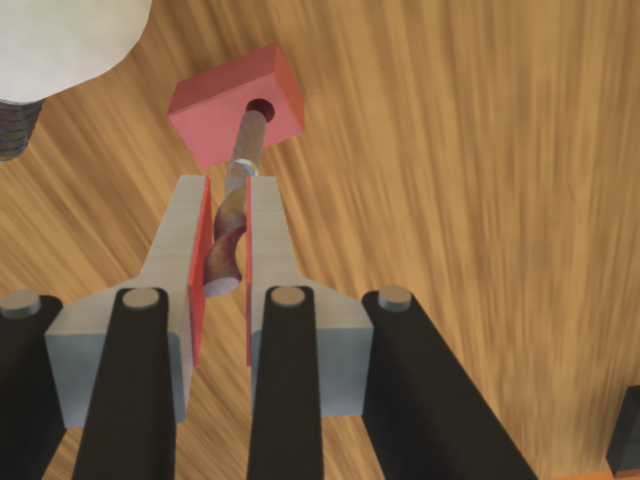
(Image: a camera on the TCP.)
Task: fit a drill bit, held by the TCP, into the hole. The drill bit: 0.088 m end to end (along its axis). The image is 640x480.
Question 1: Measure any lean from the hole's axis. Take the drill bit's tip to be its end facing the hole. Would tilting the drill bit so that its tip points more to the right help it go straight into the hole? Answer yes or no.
no
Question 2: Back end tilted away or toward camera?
toward
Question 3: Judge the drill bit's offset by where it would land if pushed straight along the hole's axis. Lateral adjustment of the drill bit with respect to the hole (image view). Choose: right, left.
Right
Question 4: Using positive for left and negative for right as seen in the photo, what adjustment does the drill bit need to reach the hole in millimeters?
-1.6 mm
